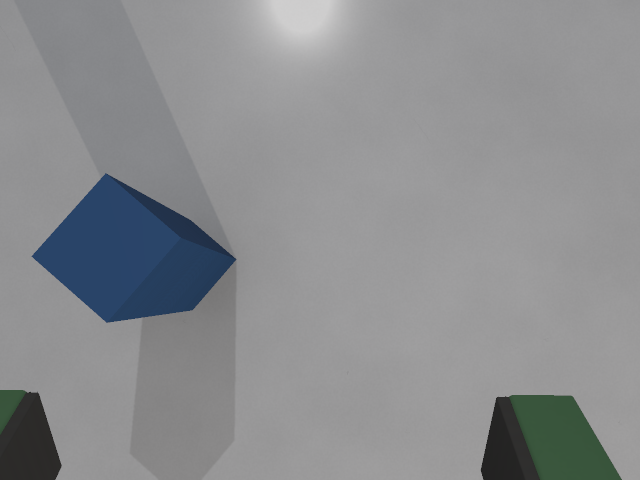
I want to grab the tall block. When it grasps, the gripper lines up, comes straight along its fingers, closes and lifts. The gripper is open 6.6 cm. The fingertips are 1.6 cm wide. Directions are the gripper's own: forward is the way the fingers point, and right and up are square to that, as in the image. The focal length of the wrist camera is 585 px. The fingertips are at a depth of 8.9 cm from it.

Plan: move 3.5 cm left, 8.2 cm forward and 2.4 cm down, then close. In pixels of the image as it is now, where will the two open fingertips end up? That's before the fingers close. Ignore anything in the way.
(64, 267) and (289, 269)

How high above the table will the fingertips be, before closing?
3.8 cm

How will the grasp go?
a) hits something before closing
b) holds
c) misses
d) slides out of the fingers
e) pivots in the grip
b
